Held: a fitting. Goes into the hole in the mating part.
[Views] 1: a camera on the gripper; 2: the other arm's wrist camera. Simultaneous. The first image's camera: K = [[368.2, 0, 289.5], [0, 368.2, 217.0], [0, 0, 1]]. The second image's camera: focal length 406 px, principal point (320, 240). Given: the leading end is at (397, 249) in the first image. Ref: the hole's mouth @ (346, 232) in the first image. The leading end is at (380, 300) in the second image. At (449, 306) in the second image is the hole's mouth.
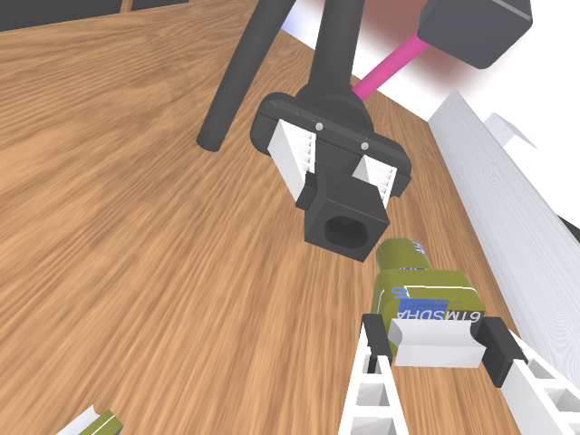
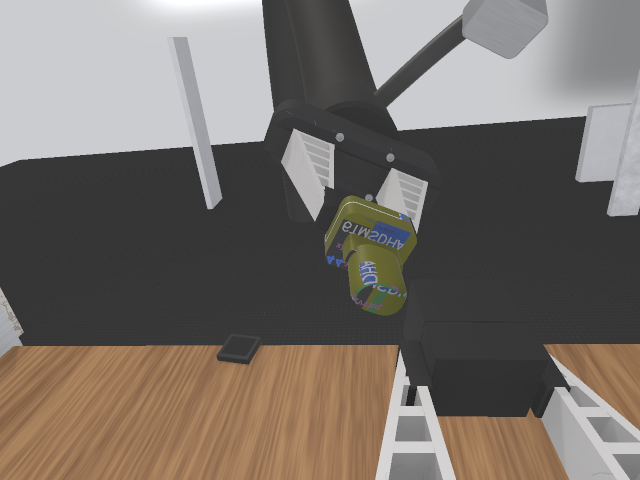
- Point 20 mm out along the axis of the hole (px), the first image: (350, 260)
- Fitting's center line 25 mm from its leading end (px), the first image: (411, 284)
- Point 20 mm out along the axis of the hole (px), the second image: (436, 274)
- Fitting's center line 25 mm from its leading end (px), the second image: (372, 261)
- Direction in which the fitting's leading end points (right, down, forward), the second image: [0.00, 0.54, -0.84]
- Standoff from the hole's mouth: 1 mm
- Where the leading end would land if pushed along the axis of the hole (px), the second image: (380, 301)
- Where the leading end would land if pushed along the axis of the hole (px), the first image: (396, 248)
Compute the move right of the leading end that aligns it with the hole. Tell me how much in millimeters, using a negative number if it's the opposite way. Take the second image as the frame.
24
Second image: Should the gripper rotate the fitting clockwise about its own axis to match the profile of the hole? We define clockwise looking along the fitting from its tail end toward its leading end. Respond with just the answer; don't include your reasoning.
Yes
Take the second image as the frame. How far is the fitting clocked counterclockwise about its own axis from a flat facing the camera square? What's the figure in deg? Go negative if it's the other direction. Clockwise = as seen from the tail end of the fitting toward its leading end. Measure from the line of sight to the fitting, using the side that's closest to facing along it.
35
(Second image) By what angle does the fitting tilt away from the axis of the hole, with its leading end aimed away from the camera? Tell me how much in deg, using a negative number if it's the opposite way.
2
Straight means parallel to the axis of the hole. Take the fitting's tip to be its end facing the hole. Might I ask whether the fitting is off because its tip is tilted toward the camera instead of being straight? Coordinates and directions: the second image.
No
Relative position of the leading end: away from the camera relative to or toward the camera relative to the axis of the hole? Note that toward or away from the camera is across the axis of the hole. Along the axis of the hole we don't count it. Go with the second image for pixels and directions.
Toward
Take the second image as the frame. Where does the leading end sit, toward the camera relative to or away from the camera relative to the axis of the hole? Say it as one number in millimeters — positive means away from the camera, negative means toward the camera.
-11
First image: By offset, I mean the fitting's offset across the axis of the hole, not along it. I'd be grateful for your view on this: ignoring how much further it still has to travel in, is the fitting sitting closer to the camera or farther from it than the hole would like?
farther
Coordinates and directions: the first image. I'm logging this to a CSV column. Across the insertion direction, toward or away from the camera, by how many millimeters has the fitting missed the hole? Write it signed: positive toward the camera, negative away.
-15
